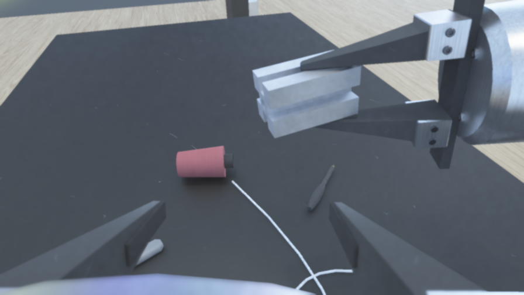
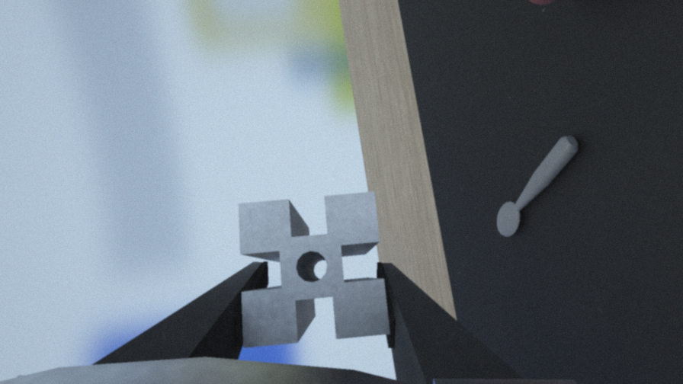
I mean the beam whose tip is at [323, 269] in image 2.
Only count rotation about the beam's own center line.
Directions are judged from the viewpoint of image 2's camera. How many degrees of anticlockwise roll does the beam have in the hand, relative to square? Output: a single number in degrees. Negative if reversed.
6
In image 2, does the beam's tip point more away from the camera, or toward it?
away
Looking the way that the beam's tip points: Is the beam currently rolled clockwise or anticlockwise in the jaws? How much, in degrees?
anticlockwise, 6°
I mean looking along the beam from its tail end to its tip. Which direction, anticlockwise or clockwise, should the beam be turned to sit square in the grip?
clockwise
